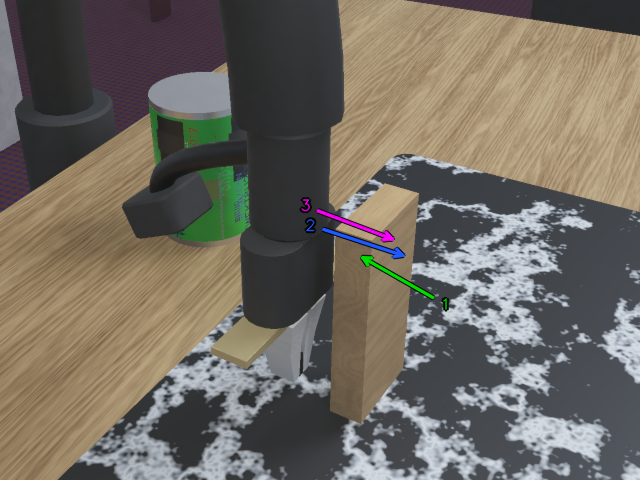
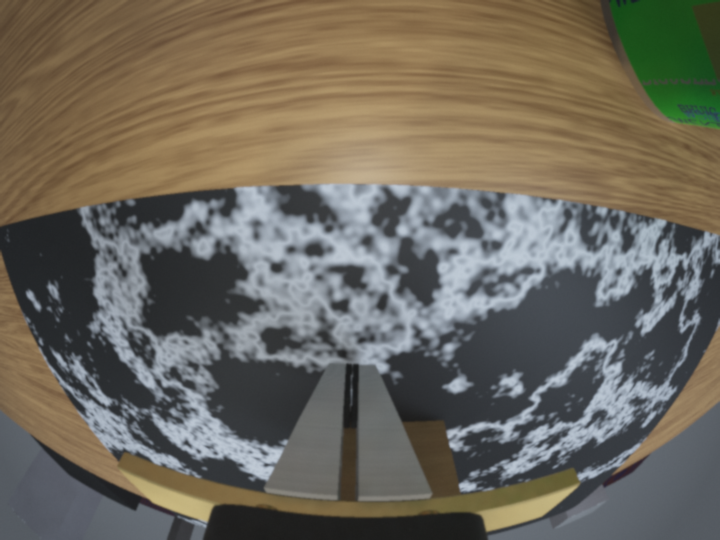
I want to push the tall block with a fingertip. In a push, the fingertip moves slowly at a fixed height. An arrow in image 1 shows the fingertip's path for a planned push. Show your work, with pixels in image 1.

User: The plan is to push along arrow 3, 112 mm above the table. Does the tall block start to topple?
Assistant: Center of mass: [372, 306]
Path: [318, 210] to [392, 238]
The push is 112 mm up, and the edge of the base is 10 mm past the center of mass.
Tipping takes table friction over about 0.1, and most tables have more.
Answer: Yes
